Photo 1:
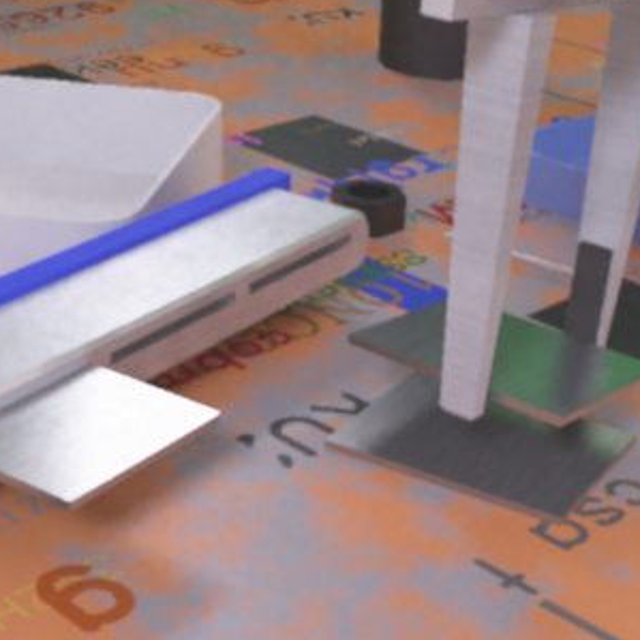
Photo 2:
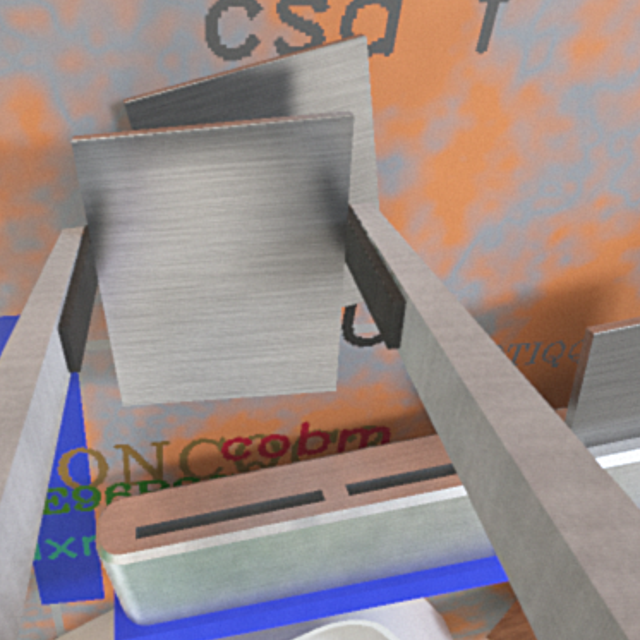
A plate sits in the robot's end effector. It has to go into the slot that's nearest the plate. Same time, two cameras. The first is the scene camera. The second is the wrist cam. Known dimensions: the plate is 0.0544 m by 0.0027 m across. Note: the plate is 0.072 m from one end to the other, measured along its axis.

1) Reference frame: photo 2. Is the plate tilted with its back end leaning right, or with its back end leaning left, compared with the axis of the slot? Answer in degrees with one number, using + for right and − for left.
5
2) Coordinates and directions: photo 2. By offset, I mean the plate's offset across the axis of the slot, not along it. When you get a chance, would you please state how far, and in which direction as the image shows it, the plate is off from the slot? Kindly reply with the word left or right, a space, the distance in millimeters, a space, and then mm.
right 7 mm
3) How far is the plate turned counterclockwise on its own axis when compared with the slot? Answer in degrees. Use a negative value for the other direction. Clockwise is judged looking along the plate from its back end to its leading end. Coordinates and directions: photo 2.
-5
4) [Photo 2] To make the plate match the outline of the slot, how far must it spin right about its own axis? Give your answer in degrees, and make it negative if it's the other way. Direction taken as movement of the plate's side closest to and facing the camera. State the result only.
5
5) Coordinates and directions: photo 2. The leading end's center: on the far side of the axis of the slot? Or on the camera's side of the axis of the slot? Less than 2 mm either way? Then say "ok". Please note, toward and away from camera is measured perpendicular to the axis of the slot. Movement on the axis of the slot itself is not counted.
far side
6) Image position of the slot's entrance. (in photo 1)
(302, 262)
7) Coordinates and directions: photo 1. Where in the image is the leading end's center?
(404, 317)
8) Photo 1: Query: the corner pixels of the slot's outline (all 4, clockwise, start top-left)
(249, 283), (351, 232), (351, 243), (249, 294)
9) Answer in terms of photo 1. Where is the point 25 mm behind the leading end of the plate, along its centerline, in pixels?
(472, 343)
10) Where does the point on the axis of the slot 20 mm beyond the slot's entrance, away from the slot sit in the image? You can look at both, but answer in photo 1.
(355, 278)
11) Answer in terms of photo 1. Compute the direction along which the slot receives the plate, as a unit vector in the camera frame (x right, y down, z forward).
[-0.83, -0.31, 0.46]
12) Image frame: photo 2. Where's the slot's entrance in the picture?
(229, 514)
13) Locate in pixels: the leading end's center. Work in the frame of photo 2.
(228, 395)
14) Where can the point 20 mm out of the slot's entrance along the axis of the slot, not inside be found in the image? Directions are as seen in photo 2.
(218, 470)
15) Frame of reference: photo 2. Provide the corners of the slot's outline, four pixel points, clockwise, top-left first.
(135, 527), (321, 489), (325, 500), (135, 539)
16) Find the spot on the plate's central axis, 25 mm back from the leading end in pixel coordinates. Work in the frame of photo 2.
(223, 318)
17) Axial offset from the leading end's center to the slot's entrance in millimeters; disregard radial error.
42 mm
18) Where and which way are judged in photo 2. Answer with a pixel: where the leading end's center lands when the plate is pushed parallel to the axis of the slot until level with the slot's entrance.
(248, 495)
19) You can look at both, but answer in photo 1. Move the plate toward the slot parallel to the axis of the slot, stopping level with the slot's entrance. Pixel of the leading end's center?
(290, 281)
